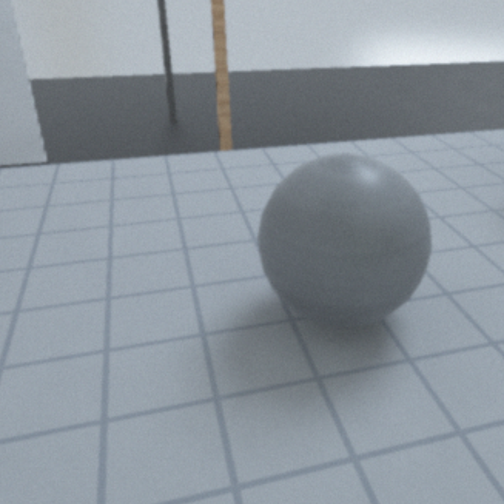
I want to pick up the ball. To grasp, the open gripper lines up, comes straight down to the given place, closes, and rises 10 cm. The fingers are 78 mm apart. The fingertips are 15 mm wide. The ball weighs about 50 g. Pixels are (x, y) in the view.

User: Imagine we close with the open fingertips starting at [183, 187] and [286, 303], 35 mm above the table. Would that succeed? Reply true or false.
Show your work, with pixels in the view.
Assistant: Way in: clear.
Between the pads: nothing. They close 4 mm to the side of it.
Answer: false
